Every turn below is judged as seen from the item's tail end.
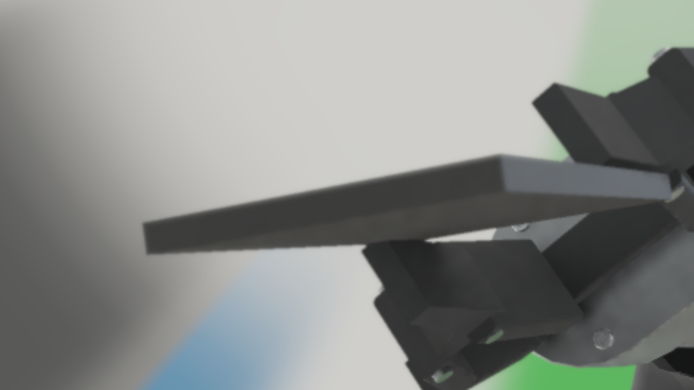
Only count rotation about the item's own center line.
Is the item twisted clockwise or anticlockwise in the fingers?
anticlockwise
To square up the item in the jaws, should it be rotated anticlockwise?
no
